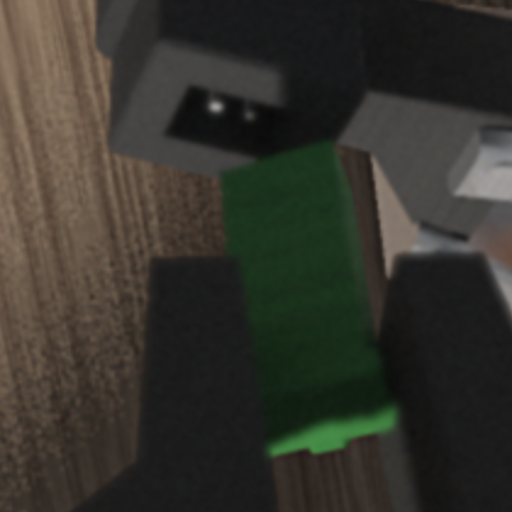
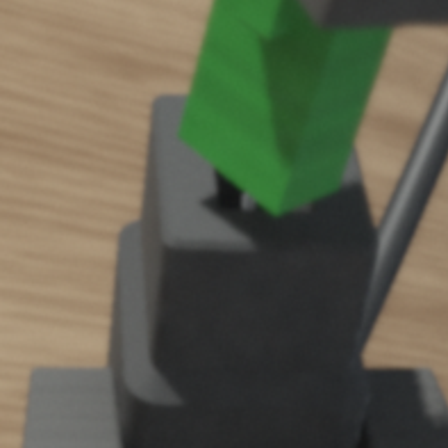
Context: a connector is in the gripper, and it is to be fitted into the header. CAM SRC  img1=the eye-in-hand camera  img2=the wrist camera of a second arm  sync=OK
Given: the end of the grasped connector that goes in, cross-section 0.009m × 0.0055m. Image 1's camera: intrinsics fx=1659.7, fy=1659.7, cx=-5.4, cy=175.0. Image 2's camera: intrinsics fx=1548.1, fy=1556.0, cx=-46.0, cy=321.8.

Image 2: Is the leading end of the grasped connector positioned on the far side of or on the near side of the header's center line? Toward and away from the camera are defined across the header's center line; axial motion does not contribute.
Near side
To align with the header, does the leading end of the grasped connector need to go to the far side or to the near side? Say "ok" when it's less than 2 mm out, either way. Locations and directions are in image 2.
Far side
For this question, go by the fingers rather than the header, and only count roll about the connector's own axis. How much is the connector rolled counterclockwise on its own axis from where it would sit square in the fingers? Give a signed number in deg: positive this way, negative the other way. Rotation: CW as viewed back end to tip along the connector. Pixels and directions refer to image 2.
22
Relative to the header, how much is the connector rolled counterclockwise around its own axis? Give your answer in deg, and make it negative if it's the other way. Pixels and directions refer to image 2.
39
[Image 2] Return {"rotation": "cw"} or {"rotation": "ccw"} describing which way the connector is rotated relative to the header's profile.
{"rotation": "ccw"}
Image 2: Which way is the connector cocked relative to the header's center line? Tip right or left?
Left
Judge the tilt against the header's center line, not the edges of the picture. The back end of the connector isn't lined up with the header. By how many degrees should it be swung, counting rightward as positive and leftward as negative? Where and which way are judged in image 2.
-7°
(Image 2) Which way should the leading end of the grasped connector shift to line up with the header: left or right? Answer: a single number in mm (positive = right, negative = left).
0.3
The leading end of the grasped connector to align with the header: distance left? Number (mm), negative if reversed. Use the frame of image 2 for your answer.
-0.3
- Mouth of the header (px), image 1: (234, 124)
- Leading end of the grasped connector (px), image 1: (285, 177)
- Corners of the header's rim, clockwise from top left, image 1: (189, 83), (307, 113), (276, 164), (162, 136)
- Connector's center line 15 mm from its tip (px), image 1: (302, 317)
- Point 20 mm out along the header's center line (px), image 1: (239, 329)
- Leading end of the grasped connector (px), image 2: (255, 166)
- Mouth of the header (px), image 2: (260, 164)
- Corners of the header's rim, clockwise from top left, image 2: (207, 121), (299, 123), (317, 211), (218, 208)
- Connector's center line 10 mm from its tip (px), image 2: (297, 28)
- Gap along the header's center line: 3.2 mm
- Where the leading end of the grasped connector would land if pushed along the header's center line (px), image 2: (249, 207)
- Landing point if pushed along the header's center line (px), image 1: (283, 147)
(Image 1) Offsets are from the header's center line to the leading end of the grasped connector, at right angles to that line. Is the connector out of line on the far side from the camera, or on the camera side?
On the far side from the camera, 2.9 mm.
